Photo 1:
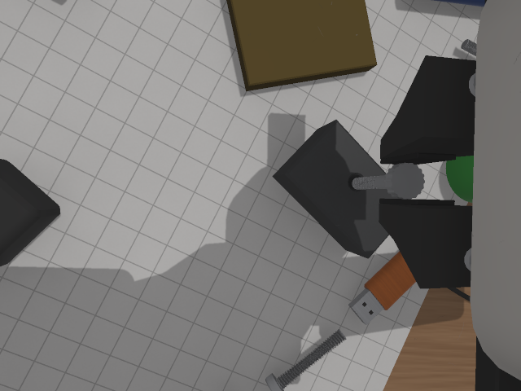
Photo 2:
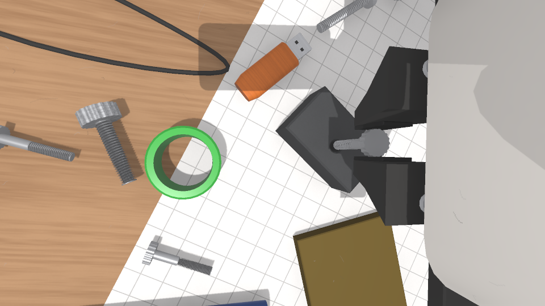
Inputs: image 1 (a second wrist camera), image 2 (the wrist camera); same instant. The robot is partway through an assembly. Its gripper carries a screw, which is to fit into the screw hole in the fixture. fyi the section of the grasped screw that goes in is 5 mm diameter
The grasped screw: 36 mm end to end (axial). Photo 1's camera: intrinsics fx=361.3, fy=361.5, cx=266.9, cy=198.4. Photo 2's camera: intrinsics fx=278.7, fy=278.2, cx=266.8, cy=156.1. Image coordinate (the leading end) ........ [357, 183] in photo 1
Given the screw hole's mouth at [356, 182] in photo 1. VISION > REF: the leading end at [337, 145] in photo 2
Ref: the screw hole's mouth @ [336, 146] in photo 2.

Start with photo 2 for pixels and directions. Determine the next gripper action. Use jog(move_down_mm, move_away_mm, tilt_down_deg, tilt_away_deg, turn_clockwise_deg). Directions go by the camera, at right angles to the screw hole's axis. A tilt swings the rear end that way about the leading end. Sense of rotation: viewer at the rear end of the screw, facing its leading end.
jog(0.5, -0.3, 0, 0, 0)
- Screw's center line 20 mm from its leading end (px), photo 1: [381, 182]
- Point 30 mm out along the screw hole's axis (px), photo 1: [395, 179]
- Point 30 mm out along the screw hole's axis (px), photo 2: [366, 144]
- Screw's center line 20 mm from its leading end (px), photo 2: [356, 144]
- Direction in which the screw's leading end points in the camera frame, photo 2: [-0.20, -0.01, 0.98]
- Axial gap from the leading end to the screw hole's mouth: 1.1 mm
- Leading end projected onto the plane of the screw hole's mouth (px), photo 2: [336, 145]
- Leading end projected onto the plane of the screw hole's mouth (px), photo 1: [356, 183]
